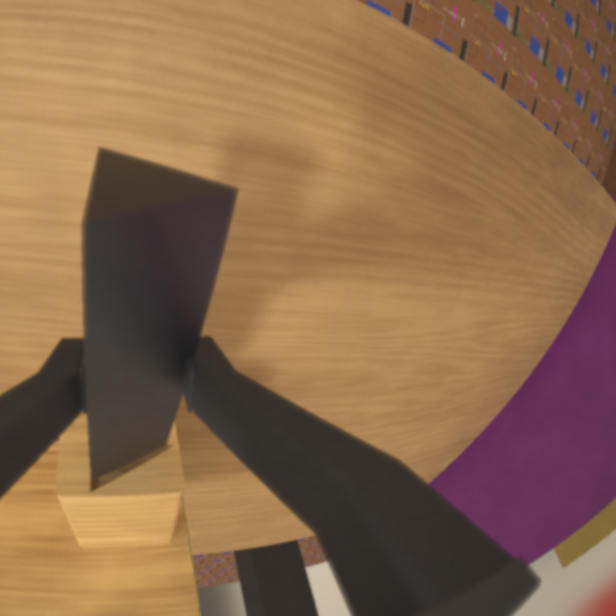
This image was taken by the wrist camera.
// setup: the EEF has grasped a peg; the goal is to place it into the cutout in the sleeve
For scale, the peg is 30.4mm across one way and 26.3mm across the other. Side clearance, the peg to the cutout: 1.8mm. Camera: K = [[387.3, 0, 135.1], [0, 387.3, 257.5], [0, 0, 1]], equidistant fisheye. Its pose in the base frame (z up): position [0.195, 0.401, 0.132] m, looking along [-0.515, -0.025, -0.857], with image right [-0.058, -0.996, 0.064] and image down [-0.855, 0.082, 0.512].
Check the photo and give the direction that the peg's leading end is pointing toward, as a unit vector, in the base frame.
[-0.99, 0.12, -0.12]

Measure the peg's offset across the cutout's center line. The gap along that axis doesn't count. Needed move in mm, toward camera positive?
-2.3 mm

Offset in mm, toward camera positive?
2.3 mm

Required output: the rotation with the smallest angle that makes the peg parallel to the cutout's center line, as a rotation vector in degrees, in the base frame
[0, 7, 4]

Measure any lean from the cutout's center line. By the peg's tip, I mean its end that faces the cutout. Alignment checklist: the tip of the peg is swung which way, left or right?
left

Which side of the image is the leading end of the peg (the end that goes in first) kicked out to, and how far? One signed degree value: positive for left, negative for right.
4.1°

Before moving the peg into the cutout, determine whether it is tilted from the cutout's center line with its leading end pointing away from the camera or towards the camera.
away

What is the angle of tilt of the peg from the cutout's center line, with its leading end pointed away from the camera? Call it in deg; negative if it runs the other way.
6.8

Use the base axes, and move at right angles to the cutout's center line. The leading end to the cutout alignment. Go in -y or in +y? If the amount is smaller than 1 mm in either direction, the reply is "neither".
neither

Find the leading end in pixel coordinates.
(117, 443)

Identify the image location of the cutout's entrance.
(118, 449)

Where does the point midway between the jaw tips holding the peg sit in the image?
(136, 357)

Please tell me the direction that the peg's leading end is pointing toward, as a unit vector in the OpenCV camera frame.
[-0.07, 0.79, 0.60]

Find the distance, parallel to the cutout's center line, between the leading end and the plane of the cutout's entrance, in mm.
7.8 mm

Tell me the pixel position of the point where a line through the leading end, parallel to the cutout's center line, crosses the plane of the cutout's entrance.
(118, 454)
